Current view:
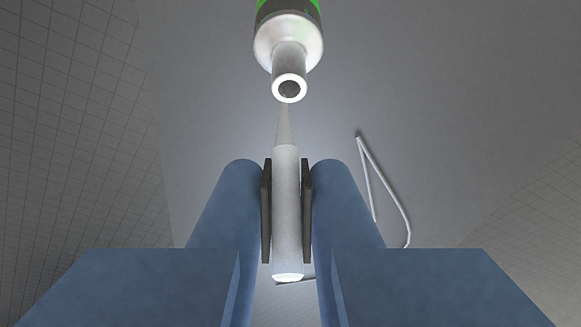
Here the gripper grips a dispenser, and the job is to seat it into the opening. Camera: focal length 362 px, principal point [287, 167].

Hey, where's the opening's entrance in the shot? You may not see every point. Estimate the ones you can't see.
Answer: [289, 89]

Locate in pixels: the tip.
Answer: [283, 95]

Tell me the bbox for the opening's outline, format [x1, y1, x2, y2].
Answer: [277, 79, 300, 98]

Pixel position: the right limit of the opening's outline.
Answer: [300, 89]

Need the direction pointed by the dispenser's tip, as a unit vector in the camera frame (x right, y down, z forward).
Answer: [-0.02, -0.90, 0.44]

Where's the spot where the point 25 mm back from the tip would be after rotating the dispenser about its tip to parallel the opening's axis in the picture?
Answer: [283, 149]

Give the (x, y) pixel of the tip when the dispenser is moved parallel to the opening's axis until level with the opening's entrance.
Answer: [283, 79]

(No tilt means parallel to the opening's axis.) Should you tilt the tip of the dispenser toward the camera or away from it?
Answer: away

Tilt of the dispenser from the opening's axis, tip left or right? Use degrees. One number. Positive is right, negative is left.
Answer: -1

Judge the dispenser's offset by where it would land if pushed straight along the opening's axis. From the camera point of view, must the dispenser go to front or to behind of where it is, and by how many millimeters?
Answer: To behind, 4.2 mm

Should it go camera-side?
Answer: No.

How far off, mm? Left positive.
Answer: 2.0 mm

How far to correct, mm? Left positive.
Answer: -2.0 mm
